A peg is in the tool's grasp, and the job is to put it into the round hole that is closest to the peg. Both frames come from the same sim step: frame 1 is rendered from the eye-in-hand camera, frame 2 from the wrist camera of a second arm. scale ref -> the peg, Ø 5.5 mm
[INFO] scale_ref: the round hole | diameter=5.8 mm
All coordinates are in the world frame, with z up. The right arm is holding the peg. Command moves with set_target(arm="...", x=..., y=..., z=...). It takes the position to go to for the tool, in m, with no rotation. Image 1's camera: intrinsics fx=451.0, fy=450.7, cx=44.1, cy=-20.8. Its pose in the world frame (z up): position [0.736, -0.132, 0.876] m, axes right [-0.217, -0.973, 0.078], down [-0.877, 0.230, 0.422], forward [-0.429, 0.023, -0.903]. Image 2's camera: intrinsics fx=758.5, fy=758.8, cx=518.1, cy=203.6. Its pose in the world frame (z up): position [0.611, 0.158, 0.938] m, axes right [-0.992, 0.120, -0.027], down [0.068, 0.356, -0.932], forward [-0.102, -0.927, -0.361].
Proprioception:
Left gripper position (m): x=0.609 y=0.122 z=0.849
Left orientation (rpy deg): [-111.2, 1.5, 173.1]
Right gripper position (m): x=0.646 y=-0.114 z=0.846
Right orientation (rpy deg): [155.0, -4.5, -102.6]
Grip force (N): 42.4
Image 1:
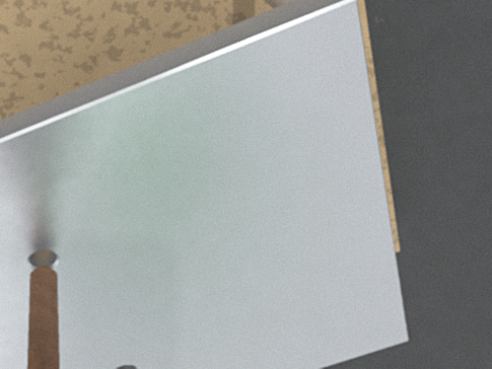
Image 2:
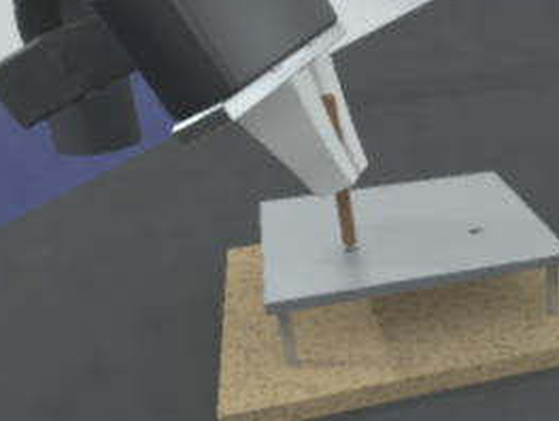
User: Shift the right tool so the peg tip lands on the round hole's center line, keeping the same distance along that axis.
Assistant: set_target(arm="right", x=0.646, y=-0.114, z=0.846)
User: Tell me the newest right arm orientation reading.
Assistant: [155.0, -4.5, -102.6]
